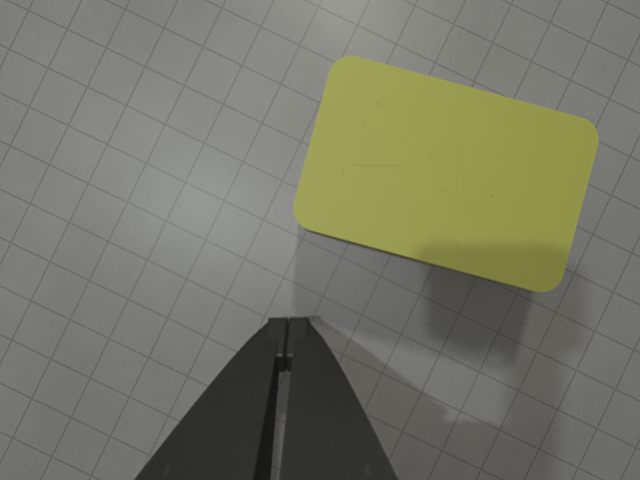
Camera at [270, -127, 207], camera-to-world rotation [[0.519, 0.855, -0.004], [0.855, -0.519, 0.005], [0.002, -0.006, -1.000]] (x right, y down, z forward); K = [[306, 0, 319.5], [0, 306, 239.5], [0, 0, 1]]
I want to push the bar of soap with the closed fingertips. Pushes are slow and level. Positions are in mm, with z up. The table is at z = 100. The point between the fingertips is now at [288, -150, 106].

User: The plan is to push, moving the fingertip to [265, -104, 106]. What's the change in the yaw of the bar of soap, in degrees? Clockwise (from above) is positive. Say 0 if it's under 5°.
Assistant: 14

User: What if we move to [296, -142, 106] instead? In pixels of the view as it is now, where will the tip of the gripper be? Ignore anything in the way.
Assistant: [320, 332]

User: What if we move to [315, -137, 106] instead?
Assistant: [365, 373]

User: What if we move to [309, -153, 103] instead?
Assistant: [313, 381]

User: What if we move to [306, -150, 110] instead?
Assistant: [317, 376]
